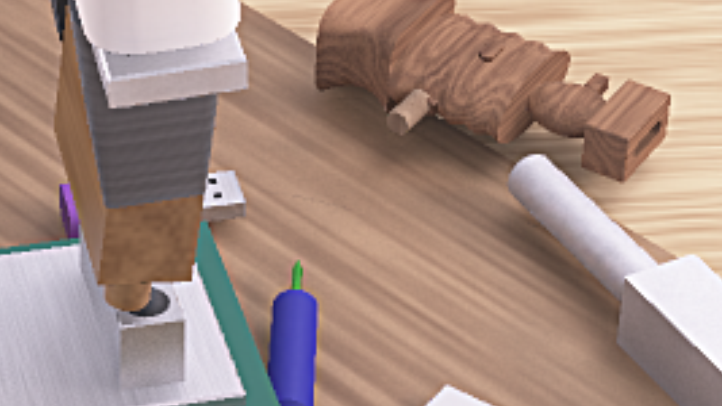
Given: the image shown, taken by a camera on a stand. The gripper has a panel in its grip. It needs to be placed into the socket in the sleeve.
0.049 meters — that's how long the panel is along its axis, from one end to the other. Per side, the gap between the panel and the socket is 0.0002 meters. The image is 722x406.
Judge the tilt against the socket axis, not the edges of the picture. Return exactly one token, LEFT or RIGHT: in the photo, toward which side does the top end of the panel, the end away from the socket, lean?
RIGHT
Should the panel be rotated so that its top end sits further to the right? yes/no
no
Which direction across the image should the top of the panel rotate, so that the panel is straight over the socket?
Left
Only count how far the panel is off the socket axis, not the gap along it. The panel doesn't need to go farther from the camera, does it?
Yes, it does.
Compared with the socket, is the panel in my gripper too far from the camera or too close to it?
It's too close to the camera.
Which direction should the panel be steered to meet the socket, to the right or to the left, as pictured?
It should be steered to the right.
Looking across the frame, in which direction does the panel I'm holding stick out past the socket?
To the left.
